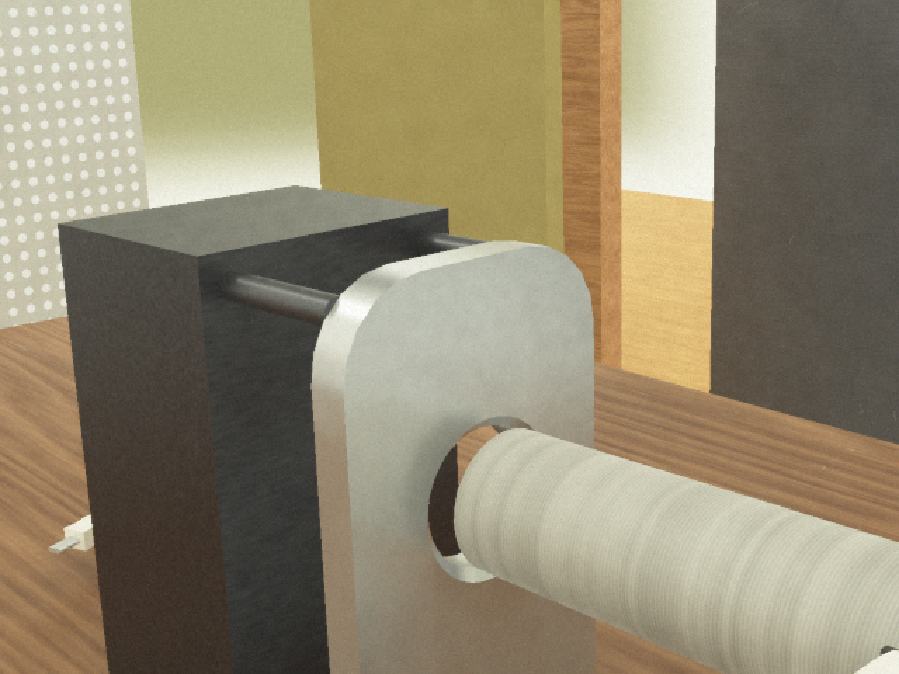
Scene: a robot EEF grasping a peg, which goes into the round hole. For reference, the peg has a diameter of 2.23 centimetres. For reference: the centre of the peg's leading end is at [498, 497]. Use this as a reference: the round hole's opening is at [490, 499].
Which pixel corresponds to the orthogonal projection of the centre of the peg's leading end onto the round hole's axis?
[507, 505]
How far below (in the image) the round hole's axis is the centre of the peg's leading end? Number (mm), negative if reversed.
-0.8
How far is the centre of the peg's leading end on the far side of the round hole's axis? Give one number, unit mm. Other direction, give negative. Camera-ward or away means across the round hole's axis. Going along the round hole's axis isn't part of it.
-2.6
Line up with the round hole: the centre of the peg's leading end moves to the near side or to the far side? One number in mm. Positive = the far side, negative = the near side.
2.6
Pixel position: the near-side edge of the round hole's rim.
[443, 482]
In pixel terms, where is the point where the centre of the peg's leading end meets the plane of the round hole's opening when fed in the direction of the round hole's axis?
[482, 491]
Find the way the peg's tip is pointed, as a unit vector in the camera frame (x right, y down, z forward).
[-0.68, -0.17, 0.71]
